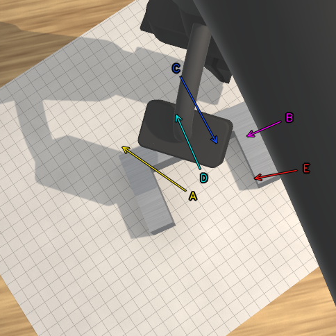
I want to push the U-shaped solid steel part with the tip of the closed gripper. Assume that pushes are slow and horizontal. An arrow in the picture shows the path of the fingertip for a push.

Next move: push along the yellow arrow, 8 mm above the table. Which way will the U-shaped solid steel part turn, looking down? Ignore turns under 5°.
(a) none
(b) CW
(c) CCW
b
